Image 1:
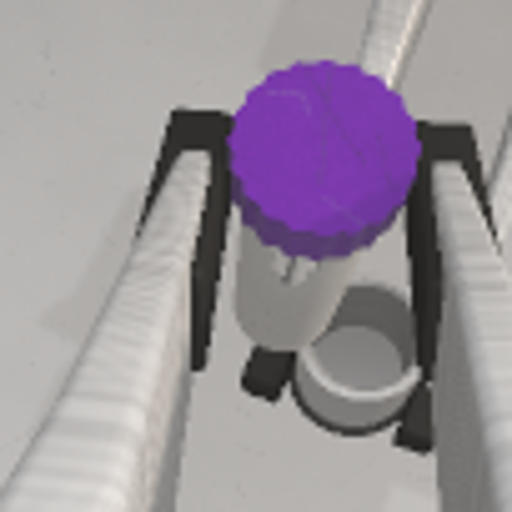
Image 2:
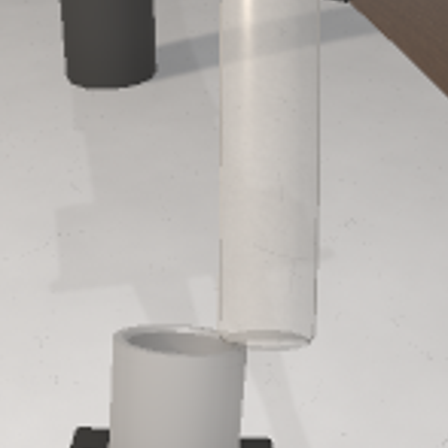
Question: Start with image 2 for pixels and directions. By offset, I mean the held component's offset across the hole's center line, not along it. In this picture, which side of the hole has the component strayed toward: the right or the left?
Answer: It has strayed toward the right.
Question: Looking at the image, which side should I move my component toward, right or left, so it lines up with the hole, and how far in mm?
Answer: Left, 12.6 mm
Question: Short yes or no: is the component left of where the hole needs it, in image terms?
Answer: No
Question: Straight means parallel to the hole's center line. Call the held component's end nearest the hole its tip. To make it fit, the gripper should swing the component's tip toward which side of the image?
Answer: Left
